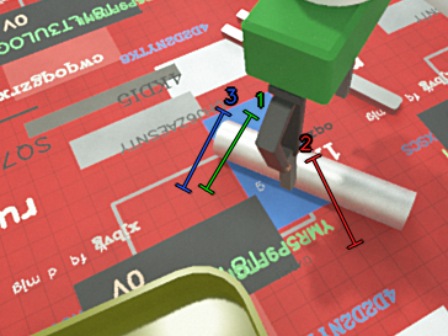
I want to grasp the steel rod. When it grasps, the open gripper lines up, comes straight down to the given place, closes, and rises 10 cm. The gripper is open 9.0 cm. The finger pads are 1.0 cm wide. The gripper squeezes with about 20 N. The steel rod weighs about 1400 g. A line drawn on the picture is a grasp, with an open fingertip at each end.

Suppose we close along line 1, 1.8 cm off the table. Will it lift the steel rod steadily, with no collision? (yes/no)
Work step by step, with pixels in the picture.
Open fingertips: (206, 189) and (251, 115)
Way in: clear.
The fingers overlap it by 1.7 cm from their tips.
Width at the pads: 3.4 cm
Once gripped, the pads press on it head-on.
Weight: about 1400 g
Center of mass: (311, 173), 7.8 cm horizontally from the middle of where it's gripped
That's more twist than the pads can resist.
Answer: no
